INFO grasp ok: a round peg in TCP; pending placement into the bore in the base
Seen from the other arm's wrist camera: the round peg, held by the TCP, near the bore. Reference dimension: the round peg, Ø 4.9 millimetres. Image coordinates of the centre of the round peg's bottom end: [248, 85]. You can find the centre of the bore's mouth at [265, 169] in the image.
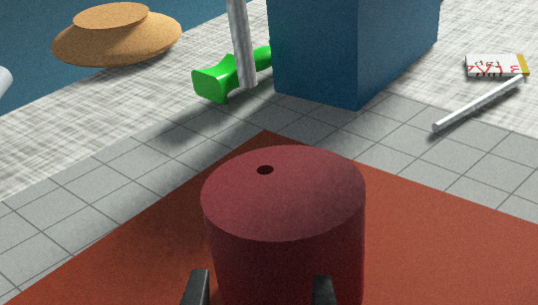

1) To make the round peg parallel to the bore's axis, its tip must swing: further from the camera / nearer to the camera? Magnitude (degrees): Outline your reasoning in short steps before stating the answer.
Tip at [248, 85]
20 mm back along its center line: [236, 8]
If it were straight, that would be at [239, 8]
The difference has a component of 0.7 px further from the camera
At about 1.38 px/mm, that's 0.7 / 1.38 = 0.5 mm
Its top leans asin(0.5 / 20) = 1° that way, so its tip points nearer to the camera
=> Further, 1 deg
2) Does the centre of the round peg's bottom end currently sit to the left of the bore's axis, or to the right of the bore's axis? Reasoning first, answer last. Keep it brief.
Tip at [248, 85], bore at [265, 169]
Gap along the axis ≈ 28.7 mm
Pushed straight in, it lands at [259, 175]
Its miss has a component of 5.8 px to the left
Scale that way ≈ 3.33 px/mm
Offset = 5.8 / 3.33 = 1.7 mm
=> Left
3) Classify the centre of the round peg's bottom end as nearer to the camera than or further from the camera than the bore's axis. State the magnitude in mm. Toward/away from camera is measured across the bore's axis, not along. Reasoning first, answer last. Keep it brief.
Tip at [248, 85], bore at [265, 169]
Gap along the axis ≈ 28.7 mm
Pushed straight in, it lands at [259, 175]
Its miss has a component of 4.5 px nearer to the camera
Scale that way ≈ 1.84 px/mm
Offset = 4.5 / 1.84 = 2.4 mm
=> Nearer, 2.4 mm
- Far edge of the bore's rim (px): [264, 165]
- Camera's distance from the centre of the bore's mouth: 17.8 cm
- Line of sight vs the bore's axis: 57 deg
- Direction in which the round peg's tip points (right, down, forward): [0.08, 0.77, 0.64]
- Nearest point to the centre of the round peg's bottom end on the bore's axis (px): [254, 80]
